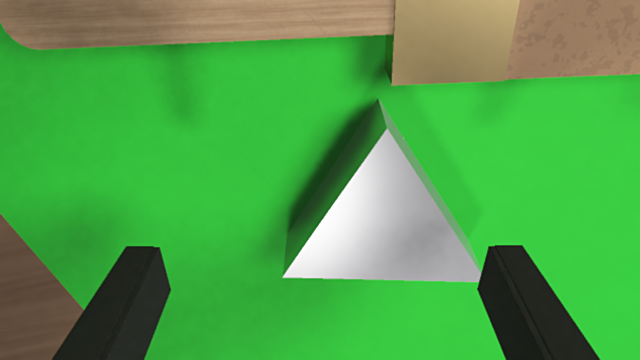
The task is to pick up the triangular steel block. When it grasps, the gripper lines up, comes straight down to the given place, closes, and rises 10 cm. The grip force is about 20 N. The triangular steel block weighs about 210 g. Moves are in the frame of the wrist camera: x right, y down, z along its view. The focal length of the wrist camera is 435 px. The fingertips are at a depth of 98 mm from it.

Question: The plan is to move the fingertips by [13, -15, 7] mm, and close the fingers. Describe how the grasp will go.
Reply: The fingers miss it, and close on air.

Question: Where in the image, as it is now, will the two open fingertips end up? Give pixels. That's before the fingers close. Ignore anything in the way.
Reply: [231, 201] and [525, 200]
